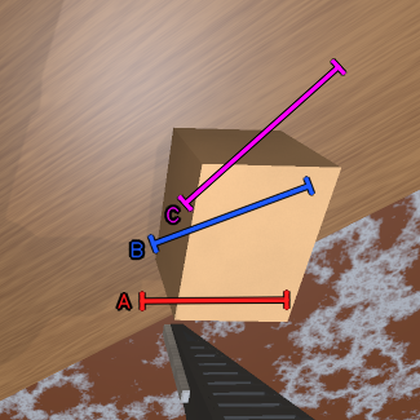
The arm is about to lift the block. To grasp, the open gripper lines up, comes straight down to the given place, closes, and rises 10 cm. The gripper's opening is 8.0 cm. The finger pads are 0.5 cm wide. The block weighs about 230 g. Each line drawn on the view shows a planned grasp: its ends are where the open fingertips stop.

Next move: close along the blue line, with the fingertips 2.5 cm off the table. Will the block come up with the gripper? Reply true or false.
true
